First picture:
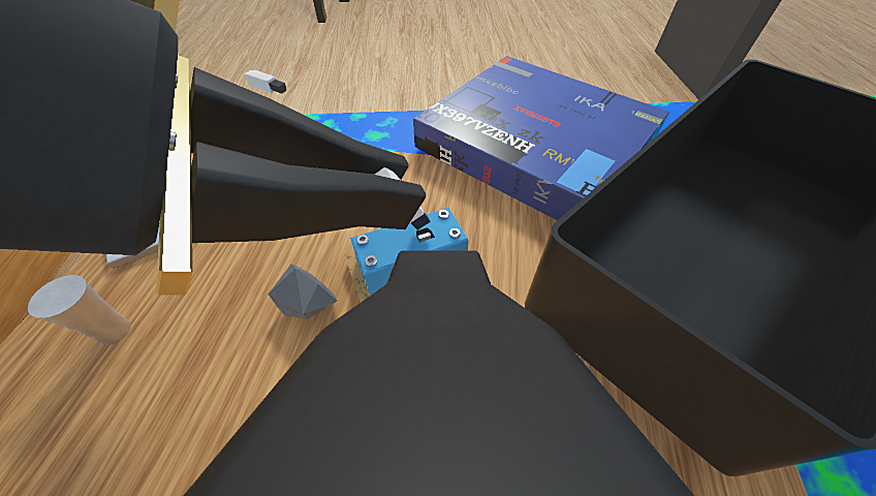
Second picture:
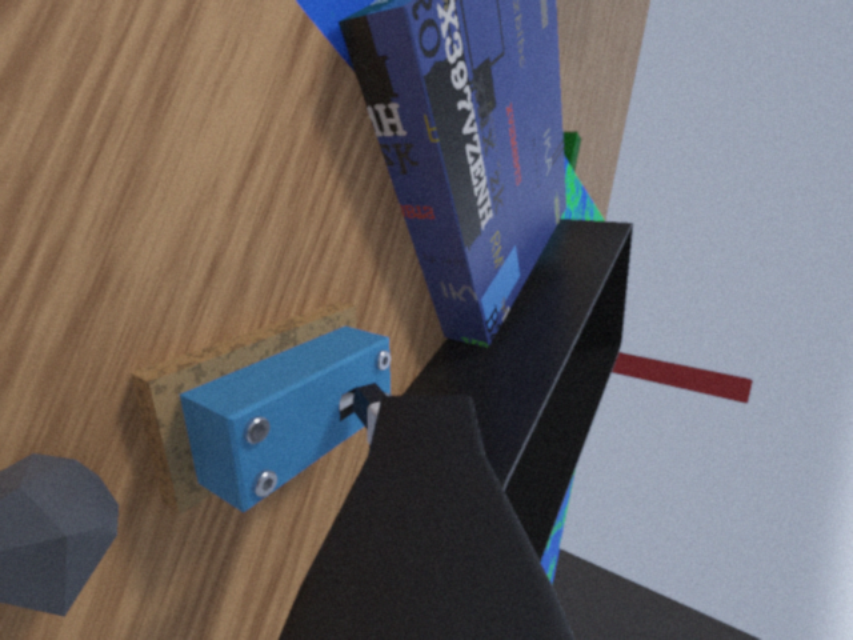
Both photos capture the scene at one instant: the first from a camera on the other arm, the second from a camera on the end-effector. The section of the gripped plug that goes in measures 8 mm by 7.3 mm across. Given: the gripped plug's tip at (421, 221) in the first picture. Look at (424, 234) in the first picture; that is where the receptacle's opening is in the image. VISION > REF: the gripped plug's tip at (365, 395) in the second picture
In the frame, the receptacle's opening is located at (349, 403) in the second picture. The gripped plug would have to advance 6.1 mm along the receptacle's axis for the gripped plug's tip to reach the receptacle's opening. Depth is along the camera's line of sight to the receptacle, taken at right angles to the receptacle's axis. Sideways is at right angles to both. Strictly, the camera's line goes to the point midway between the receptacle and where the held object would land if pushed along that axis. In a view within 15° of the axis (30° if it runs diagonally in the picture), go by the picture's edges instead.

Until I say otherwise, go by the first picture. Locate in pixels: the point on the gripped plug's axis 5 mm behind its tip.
(417, 216)

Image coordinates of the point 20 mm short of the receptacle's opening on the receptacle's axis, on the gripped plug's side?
(423, 207)

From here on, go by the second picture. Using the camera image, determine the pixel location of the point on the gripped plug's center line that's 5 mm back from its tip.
(373, 404)

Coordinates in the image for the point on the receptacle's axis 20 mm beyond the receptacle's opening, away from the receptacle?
(405, 424)

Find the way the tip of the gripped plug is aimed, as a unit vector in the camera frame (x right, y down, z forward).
[-0.52, -0.37, 0.77]

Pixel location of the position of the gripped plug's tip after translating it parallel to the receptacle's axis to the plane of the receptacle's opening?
(349, 389)

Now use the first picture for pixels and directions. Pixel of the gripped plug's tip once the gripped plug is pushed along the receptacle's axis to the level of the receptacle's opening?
(422, 228)

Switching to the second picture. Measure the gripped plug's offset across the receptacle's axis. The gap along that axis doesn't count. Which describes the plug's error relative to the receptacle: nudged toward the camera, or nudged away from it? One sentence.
It's nudged toward the camera.

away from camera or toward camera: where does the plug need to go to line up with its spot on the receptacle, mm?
away from camera, 2.3 mm

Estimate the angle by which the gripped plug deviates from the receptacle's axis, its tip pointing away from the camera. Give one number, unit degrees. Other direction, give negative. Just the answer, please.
18

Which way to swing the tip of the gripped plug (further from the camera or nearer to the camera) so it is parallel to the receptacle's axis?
nearer

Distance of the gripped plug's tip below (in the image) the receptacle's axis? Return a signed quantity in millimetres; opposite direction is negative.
-3.5

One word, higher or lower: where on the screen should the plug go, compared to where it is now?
lower

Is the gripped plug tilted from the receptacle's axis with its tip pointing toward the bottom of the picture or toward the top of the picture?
up

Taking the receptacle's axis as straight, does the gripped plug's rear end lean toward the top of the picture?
no

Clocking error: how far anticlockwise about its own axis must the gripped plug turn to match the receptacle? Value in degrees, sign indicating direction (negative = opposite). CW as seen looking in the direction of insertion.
0

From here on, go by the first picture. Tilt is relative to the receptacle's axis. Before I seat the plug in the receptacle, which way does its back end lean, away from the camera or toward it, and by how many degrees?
Toward the camera, by 14 degrees.

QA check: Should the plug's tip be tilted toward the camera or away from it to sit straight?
The tip should be tilted 14° toward the camera.
